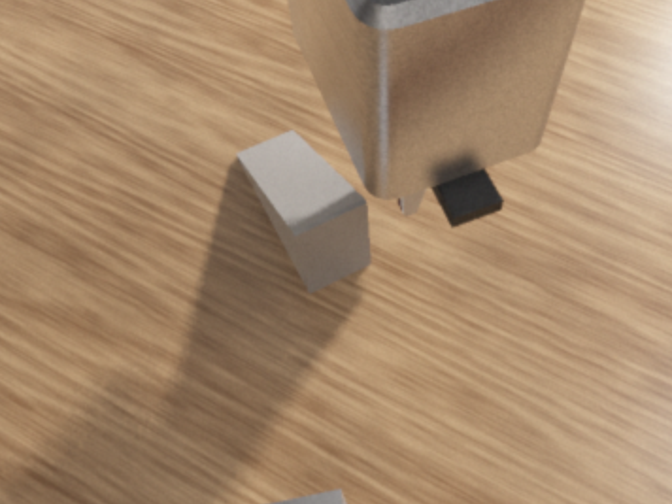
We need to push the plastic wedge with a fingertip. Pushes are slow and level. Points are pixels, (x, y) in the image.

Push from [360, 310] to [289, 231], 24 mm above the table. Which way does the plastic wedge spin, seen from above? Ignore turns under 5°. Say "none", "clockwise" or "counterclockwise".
clockwise
